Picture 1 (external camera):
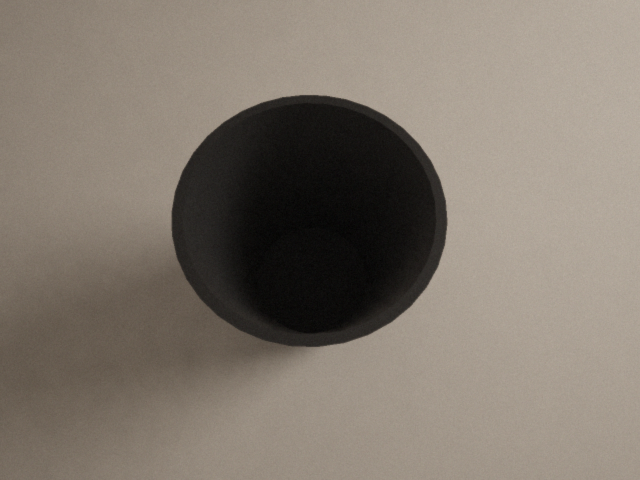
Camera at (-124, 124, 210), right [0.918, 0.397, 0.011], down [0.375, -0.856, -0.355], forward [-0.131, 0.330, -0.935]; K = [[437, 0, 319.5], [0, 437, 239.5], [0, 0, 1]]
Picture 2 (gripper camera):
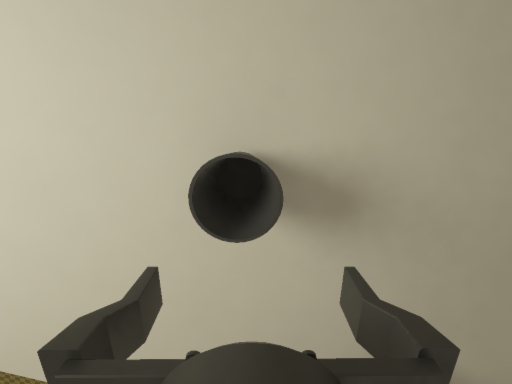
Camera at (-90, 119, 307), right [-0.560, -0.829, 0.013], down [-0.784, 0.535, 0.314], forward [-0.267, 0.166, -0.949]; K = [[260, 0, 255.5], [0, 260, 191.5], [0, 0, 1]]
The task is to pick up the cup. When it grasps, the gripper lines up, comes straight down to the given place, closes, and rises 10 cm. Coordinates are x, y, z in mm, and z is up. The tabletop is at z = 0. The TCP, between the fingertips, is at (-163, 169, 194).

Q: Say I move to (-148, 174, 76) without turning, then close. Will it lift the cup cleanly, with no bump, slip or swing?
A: Yes.
